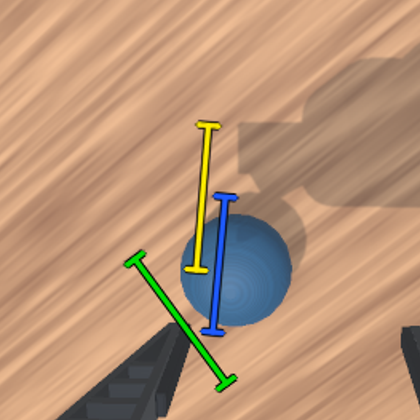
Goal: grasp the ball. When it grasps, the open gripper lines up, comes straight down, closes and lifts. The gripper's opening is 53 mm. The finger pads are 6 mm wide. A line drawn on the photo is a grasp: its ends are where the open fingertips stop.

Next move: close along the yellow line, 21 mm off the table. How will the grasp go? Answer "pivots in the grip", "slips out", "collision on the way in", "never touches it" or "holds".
collision on the way in
